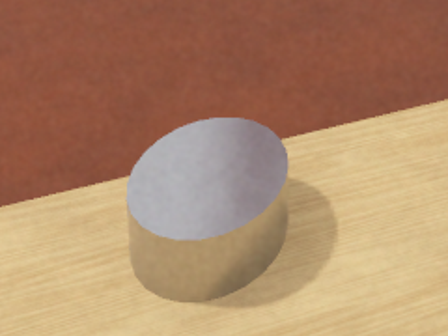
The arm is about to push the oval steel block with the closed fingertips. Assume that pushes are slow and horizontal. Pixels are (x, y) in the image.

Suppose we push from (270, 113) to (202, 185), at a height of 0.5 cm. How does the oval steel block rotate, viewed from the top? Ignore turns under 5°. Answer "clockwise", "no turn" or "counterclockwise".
counterclockwise
